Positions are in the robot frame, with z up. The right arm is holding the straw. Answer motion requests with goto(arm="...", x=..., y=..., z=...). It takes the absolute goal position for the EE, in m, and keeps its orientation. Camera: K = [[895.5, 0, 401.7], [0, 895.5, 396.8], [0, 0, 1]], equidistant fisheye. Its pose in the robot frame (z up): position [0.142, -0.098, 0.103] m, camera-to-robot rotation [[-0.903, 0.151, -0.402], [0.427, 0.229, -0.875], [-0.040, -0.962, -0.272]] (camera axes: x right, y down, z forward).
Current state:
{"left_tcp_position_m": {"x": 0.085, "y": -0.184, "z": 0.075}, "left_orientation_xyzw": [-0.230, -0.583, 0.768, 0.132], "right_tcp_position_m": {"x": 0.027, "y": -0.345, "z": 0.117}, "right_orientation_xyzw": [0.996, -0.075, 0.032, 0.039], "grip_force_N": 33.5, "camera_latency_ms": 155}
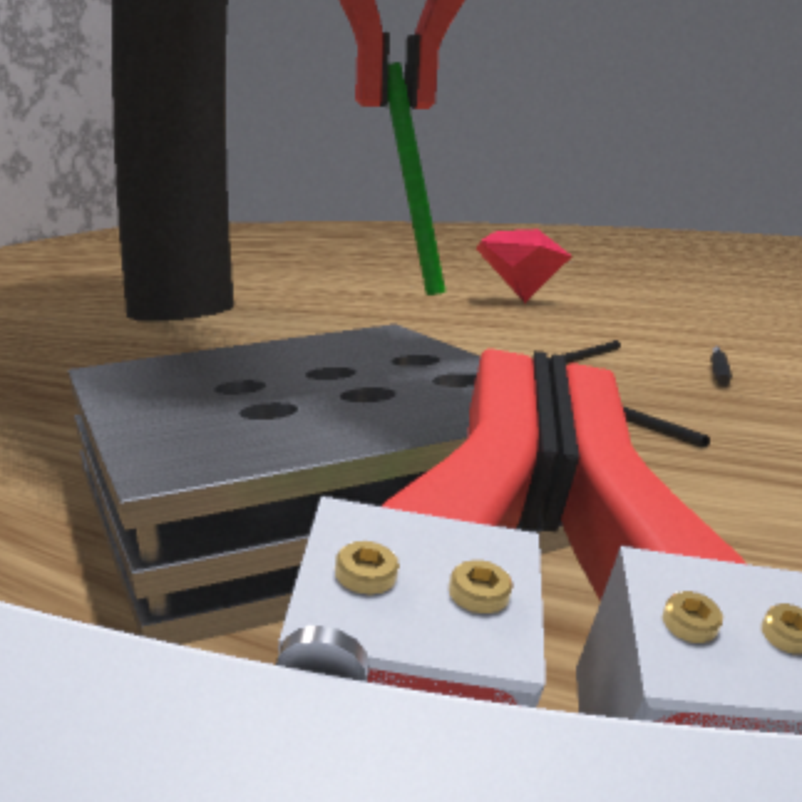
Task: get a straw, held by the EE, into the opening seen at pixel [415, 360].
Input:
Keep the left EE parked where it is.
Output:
goto(arm="left", x=0.085, y=-0.184, z=0.075)
